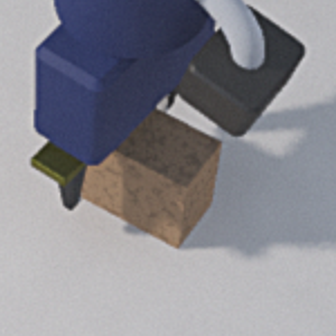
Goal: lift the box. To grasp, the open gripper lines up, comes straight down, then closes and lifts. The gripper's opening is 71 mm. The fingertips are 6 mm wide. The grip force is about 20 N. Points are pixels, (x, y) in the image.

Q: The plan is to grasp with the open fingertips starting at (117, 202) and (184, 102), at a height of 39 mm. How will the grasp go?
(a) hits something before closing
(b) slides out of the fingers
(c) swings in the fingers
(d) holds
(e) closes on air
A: d
